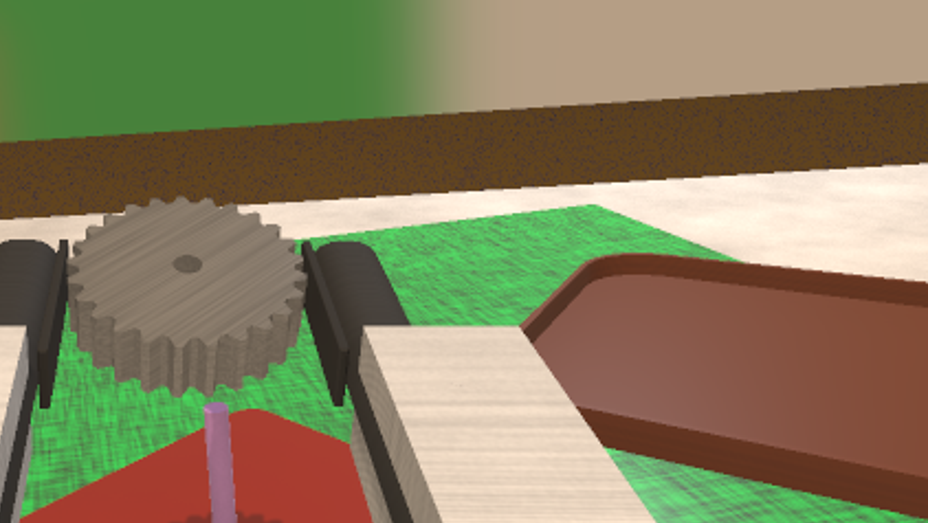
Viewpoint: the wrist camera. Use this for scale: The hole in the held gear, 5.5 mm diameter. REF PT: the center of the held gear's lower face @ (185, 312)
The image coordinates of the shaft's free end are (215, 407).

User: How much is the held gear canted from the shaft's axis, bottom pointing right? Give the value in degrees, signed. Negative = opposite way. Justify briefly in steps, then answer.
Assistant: Bottom at (185, 312)
10 mm back along its center line: (187, 272)
If it were straight, that would be at (181, 263)
The difference has a component of 5.2 px right
At about 5.28 px/mm, that's 5.2 / 5.28 = 1.0 mm
Its tail end leans asin(1.0 / 10) = 6° that way, so its bottom points left
Answer: -6
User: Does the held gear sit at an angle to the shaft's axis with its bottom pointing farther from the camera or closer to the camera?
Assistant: farther
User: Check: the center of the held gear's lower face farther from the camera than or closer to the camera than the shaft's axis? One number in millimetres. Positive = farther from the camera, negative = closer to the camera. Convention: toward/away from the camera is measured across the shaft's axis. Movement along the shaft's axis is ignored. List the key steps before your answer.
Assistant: Bottom at (185, 312), shaft at (215, 407)
Gap along the axis ≈ 26.6 mm
Pushed straight on, it lands at (195, 437)
Its miss has a component of 27.8 px closer to the camera
Scale that way ≈ 2.22 px/mm
Offset = 27.8 / 2.22 = 12.5 mm
Answer: -12.5
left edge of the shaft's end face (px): (203, 408)
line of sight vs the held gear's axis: 49 deg
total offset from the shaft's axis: 13.3 mm
